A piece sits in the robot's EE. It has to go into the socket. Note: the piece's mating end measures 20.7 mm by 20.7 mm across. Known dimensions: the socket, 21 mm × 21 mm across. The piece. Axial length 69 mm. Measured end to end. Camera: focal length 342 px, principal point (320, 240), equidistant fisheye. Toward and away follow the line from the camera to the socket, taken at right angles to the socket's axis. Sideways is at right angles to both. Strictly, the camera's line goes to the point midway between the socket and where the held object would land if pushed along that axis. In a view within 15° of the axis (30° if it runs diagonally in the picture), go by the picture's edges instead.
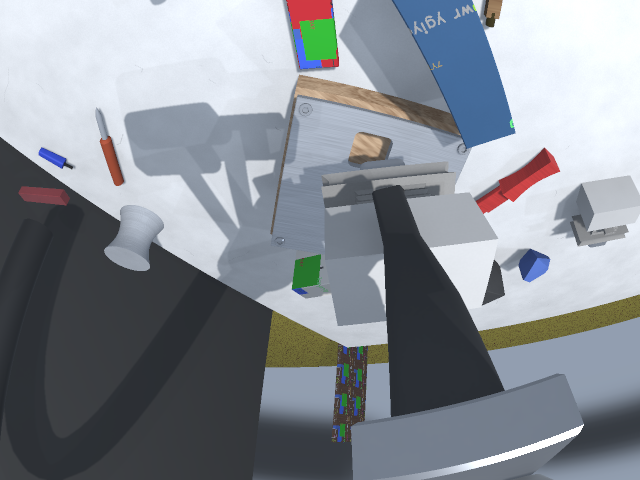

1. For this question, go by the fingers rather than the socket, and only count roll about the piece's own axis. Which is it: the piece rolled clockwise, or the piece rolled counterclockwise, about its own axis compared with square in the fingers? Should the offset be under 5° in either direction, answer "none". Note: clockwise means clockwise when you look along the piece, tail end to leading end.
Clockwise
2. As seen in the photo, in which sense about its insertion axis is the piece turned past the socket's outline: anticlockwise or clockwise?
anticlockwise
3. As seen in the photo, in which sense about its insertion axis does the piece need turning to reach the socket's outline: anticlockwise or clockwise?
clockwise
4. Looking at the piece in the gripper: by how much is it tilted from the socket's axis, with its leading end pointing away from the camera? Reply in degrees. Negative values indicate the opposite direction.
0
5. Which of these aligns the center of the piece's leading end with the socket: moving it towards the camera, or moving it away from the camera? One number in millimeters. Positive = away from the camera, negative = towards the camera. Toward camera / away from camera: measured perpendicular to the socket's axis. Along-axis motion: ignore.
-1.6
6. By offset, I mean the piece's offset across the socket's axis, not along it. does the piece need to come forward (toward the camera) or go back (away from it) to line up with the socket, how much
forward, 1.6 mm
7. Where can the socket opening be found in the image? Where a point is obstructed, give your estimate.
(370, 152)
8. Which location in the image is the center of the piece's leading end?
(382, 178)
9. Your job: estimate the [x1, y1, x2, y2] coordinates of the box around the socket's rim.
[346, 130, 394, 173]
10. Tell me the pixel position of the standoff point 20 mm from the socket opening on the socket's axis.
(375, 169)
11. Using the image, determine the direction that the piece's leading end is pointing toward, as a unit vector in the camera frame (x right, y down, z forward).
[0.00, -0.63, 0.78]
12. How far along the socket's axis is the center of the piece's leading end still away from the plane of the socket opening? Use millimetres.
28.4 mm
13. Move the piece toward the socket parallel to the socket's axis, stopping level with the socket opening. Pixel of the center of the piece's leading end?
(374, 153)
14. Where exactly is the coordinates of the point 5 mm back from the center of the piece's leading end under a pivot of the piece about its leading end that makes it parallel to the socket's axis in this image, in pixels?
(384, 184)
